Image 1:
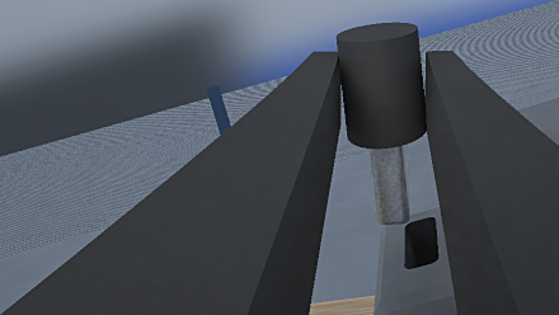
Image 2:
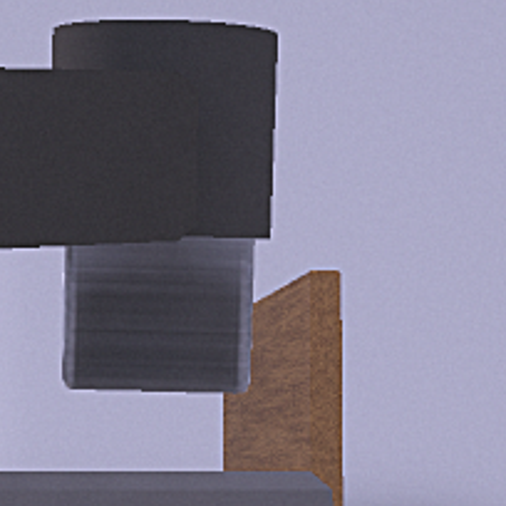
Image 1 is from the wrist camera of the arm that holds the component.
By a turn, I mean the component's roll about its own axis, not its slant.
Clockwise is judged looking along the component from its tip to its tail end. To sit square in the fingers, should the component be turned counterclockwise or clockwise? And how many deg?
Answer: Clockwise, 3 degrees
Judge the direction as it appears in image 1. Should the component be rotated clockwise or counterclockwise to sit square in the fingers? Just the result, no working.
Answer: Counterclockwise
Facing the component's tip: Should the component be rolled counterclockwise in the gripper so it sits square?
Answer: No
